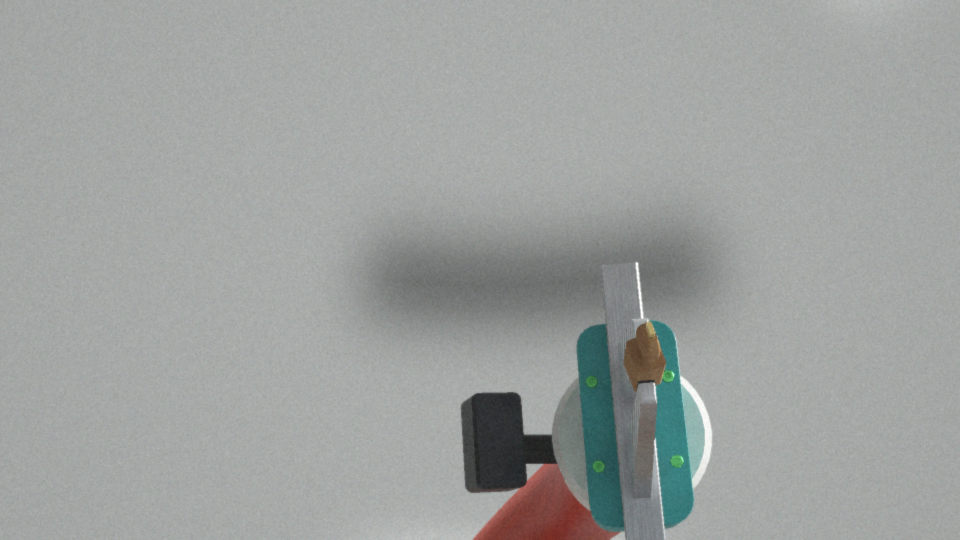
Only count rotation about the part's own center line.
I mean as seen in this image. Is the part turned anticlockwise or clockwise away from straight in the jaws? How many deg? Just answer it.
anticlockwise, 16°

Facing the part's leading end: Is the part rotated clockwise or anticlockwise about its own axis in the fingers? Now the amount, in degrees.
anticlockwise, 16°
